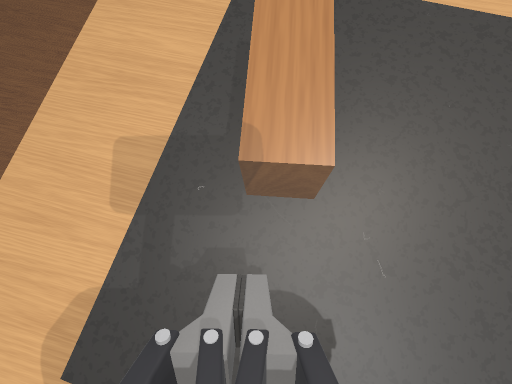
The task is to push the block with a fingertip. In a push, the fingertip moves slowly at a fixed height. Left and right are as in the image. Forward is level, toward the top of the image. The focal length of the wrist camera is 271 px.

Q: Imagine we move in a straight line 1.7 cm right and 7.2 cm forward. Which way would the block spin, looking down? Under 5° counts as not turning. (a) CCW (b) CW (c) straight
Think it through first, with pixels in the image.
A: The push goes from (242, 292) to (277, 141).
In the image, it goes mostly up.
The center of mass is at (286, 104). Projected to the push's height, it's at (288, 90).
The push's line passes through the center of mass.
Pushing up, through the center of mass, slides it with almost no turn.
Answer: c

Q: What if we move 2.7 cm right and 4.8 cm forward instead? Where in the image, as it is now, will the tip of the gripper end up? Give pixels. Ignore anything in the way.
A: (300, 185)
